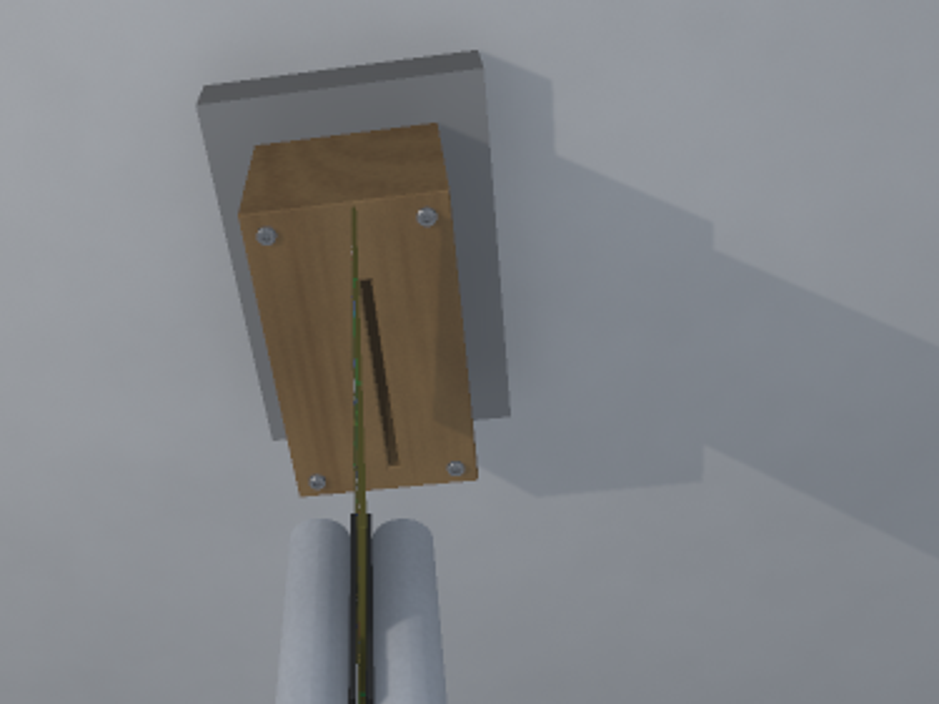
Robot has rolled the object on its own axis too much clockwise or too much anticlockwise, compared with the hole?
clockwise
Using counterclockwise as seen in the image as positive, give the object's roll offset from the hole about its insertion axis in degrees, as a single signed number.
-7.7
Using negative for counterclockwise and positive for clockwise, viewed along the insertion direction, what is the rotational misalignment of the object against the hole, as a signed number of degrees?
+7.7°
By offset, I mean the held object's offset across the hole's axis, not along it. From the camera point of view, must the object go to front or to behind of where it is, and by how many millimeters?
To behind, 26.0 mm
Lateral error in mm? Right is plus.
-5.9 mm
